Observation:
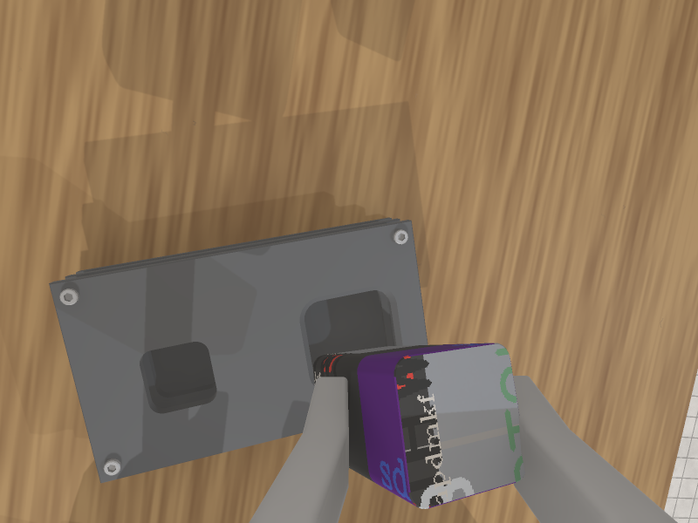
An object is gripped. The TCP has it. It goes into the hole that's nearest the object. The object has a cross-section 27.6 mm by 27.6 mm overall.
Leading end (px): (361, 398)
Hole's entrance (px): (353, 339)
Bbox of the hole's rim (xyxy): [302, 288, 401, 391]
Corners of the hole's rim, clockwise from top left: (302, 305), (389, 288), (401, 371), (317, 391)
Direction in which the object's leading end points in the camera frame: [-0.38, 0.18, 0.91]
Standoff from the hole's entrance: 45.0 mm
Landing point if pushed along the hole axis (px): (333, 351)
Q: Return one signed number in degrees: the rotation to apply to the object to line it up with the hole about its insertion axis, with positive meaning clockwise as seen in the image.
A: -7
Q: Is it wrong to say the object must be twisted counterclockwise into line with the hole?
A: No
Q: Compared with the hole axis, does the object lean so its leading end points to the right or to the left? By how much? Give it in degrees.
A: Left, 11°
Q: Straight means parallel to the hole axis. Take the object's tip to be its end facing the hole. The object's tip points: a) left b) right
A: a
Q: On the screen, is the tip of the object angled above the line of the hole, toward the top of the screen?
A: No
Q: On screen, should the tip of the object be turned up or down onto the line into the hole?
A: up
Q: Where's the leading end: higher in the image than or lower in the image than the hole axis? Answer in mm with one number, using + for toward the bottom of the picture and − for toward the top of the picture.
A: 4.0
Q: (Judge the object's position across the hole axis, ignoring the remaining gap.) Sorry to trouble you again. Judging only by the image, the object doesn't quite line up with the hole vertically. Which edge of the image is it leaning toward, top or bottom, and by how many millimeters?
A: Bottom, 4.0 mm
